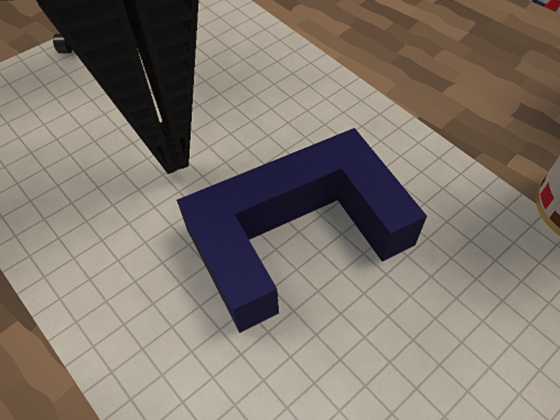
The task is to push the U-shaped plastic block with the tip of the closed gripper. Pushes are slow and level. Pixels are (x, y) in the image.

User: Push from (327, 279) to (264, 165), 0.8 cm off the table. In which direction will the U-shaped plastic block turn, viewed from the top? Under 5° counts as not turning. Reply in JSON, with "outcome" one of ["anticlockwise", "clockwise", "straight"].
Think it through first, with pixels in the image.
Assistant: In the image, it goes mostly up.
The center of mass is at (294, 213). Projected to the push's height, it's at (294, 219).
The push's line passes through the center of mass.
Pushing up, through the center of mass, slides it with almost no turn.
Answer: {"outcome": "straight"}
